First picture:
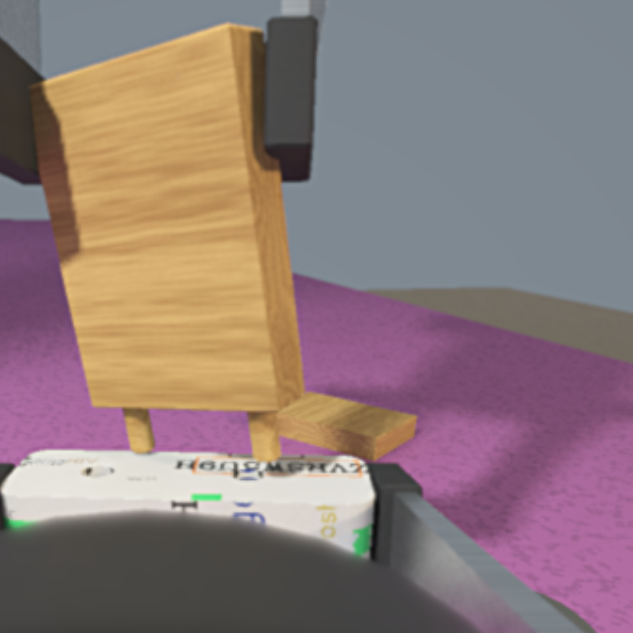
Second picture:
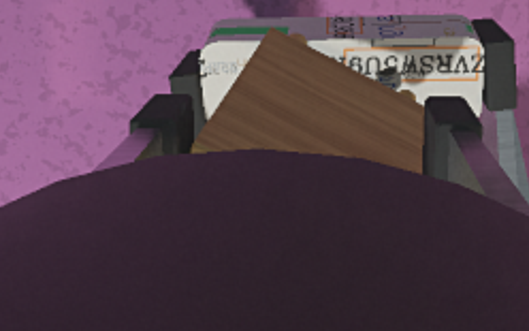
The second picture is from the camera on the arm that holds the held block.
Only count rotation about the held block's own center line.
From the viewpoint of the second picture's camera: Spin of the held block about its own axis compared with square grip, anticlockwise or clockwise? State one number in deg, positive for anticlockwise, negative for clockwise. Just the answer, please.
-26
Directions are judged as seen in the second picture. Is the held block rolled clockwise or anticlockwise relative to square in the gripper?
clockwise
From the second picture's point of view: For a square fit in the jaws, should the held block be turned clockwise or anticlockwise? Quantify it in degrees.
anticlockwise, 26°
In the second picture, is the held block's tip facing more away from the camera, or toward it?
away
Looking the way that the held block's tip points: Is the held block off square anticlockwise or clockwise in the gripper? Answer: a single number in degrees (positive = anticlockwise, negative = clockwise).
-26
